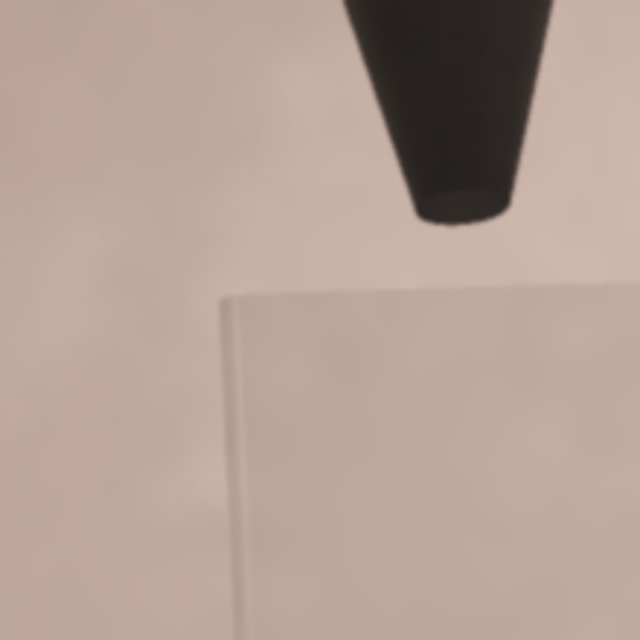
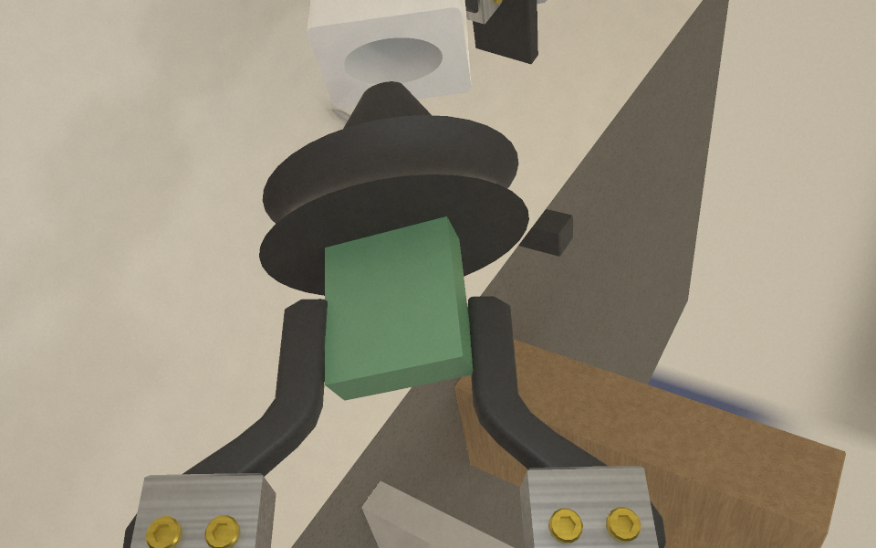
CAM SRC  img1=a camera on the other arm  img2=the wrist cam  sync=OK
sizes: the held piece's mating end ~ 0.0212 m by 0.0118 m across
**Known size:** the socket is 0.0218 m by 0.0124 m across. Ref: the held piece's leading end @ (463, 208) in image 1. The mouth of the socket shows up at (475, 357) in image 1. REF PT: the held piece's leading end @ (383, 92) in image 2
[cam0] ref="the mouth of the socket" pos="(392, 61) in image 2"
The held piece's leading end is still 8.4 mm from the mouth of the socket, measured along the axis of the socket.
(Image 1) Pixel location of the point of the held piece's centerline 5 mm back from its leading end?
(457, 113)
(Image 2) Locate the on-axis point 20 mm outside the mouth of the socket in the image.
(391, 129)
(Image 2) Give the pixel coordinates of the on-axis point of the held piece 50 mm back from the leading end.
(395, 296)
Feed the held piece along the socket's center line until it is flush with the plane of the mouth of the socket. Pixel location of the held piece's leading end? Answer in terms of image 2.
(384, 64)
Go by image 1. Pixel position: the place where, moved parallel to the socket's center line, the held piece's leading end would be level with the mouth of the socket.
(469, 365)
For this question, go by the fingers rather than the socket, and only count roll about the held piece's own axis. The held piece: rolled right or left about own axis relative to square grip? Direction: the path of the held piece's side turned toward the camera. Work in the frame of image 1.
right
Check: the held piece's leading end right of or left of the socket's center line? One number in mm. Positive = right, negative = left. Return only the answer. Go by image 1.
0
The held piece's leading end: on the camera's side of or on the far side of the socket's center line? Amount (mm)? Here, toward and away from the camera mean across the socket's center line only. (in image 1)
far side, 2 mm
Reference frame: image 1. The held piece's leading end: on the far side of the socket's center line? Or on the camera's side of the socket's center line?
far side
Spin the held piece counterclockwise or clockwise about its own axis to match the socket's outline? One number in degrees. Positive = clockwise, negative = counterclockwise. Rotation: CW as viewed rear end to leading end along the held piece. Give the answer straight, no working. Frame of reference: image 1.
9
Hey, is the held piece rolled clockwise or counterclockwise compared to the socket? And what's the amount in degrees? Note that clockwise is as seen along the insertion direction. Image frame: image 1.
counterclockwise, 9 deg
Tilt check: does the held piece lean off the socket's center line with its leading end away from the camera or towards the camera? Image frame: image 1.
away
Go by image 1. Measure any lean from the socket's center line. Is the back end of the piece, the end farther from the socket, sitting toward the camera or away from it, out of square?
Toward the camera
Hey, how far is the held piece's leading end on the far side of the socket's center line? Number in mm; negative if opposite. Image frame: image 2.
1
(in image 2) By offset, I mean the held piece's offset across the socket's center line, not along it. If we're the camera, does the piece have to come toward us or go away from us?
toward us
